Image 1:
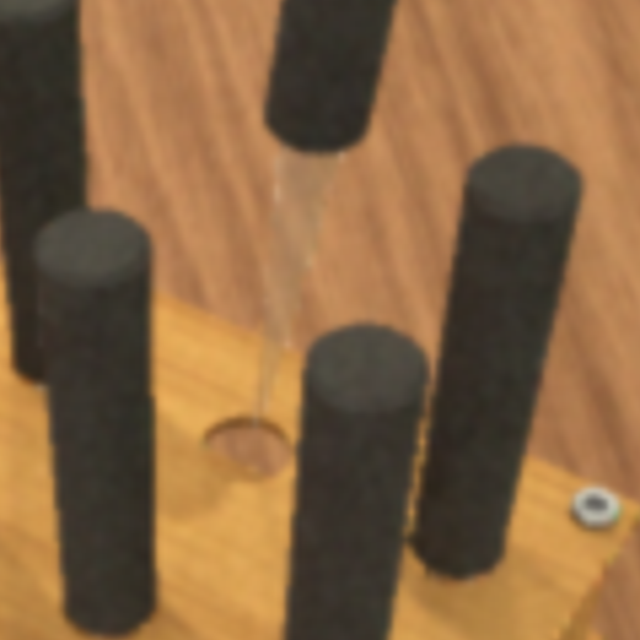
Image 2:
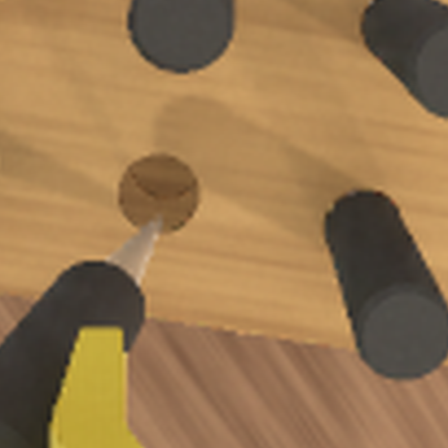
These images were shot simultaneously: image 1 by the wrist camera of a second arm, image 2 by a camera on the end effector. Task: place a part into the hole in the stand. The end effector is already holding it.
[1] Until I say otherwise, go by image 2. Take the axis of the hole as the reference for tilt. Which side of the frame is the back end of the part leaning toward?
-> Left

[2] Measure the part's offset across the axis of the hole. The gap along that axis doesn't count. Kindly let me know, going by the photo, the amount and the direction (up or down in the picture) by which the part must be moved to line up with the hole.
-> Up, 4 mm

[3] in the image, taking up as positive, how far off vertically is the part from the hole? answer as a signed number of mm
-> -4 mm
